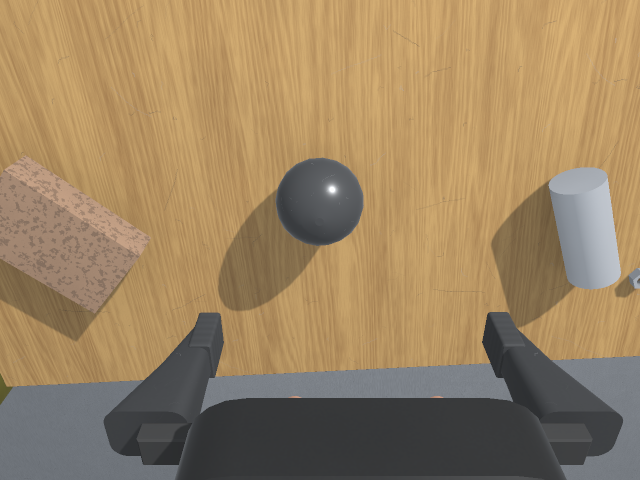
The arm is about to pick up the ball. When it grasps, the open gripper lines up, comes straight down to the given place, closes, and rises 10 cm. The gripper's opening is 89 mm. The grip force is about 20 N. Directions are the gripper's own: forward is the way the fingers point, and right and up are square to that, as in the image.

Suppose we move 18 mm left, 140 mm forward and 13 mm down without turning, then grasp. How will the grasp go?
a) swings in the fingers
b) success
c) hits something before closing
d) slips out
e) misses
b

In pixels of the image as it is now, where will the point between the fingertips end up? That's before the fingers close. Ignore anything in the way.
(310, 194)
